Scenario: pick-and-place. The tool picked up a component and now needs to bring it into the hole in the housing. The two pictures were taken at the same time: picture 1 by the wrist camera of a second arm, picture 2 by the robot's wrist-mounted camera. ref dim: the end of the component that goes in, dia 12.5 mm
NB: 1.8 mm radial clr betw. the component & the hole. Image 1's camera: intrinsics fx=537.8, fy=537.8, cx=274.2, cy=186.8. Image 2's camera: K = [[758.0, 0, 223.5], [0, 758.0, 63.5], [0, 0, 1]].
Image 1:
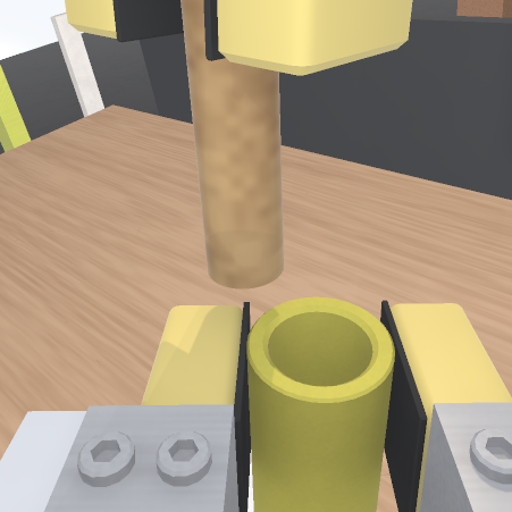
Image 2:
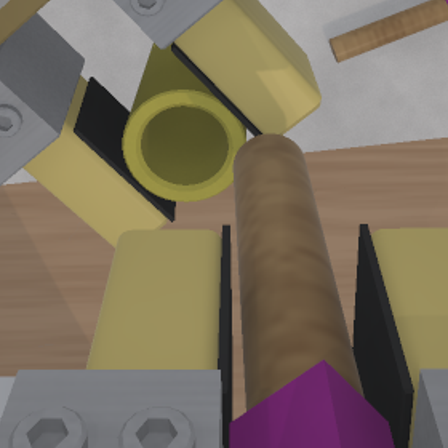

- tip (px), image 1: (245, 266)
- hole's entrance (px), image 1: (320, 341)
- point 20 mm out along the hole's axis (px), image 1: (324, 230)
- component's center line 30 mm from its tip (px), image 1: (234, 85)
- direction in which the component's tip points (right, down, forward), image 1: [0.03, 0.90, 0.43]
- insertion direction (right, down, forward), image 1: [0.01, 0.89, 0.45]
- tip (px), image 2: (269, 166)
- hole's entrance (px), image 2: (184, 148)
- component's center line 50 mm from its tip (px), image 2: (301, 381)
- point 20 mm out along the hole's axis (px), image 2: (175, 205)
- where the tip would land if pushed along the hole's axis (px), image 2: (267, 147)
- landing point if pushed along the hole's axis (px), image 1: (247, 302)
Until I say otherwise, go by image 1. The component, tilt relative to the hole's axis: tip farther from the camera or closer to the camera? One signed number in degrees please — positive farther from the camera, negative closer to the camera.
-1
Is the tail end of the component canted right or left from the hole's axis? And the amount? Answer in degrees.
left, 1 degree
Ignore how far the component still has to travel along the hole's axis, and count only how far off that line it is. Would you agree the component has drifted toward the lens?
No
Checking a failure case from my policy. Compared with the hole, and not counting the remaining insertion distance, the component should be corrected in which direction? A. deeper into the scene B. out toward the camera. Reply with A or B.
B
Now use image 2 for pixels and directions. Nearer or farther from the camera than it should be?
nearer
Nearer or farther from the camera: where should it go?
farther
